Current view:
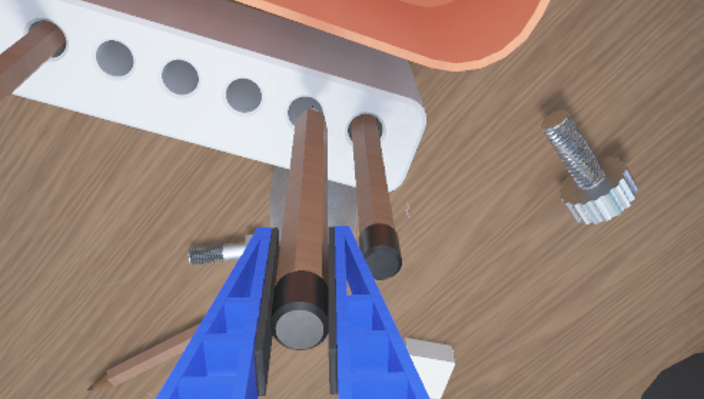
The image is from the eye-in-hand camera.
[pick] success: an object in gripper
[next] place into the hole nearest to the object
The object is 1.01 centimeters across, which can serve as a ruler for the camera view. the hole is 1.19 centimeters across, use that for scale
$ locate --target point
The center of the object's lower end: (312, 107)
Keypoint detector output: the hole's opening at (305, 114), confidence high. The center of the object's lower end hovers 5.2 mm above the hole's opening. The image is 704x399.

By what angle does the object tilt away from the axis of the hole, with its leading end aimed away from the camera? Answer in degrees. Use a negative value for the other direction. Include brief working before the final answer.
If it were straight, the object would be seen about 21° from end-on
It's seen about 18° from end-on
Its tail end leans 21 - 18 = 3° closer to the camera, so its leading end points farther from the camera
=> 3
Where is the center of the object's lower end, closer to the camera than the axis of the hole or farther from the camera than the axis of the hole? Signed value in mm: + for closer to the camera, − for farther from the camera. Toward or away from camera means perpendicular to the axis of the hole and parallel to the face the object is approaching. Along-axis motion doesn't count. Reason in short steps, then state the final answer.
Leading end at (312, 107), hole at (305, 114)
Gap along the axis ≈ 5.2 mm
Pushed straight in, it lands at (312, 101)
Its miss has a component of 13.3 px closer to the camera
Scale that way ≈ 2.85 px/mm
Offset = 13.3 / 2.85 = 4.7 mm
=> 4.7
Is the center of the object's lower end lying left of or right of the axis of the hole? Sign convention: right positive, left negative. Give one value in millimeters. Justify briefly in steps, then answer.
Leading end at (312, 107), hole at (305, 114)
Gap along the axis ≈ 5.2 mm
Pushed straight in, it lands at (312, 101)
Its miss has a component of 6.7 px right
Scale that way ≈ 3.02 px/mm
Offset = 6.7 / 3.02 = 2.2 mm
=> 2.2
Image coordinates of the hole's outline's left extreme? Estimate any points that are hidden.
(287, 113)
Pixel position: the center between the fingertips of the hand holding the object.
(304, 245)
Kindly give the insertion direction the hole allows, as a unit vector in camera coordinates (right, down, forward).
[-0.02, -0.52, 0.85]
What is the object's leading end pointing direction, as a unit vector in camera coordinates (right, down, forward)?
[-0.02, -0.47, 0.88]
